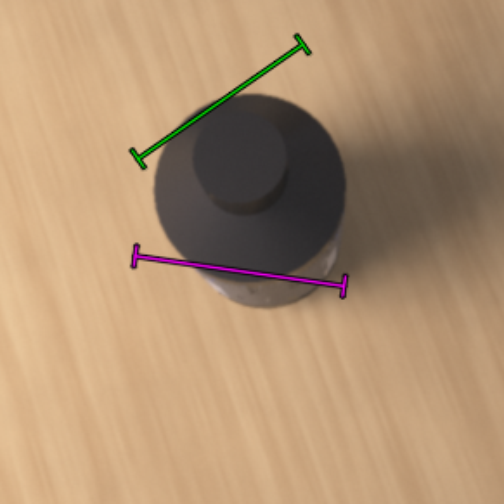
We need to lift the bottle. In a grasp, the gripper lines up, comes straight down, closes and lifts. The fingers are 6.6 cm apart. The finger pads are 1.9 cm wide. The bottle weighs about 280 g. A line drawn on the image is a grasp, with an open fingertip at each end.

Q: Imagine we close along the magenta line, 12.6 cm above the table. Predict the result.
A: The fingers miss it, and close on air.
